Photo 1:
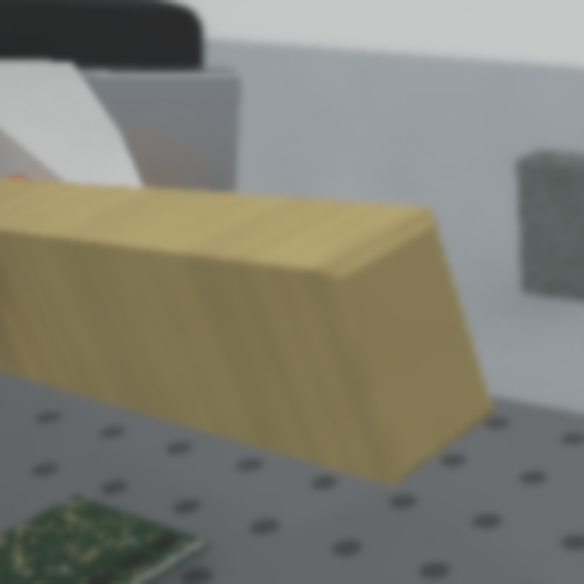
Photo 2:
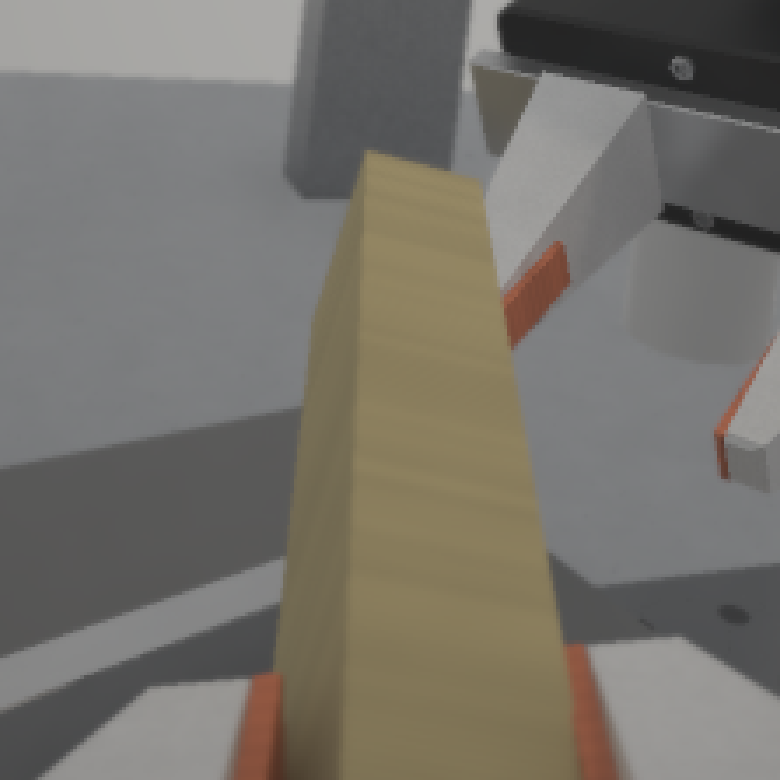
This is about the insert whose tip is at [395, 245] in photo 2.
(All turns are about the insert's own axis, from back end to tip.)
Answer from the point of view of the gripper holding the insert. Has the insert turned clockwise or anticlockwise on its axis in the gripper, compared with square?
Clockwise
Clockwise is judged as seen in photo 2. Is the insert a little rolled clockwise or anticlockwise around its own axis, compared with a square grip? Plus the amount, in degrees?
19° clockwise
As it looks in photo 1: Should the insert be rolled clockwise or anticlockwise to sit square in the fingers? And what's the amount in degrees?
19° clockwise
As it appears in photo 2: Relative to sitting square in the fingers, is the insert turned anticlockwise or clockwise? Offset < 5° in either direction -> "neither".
Clockwise
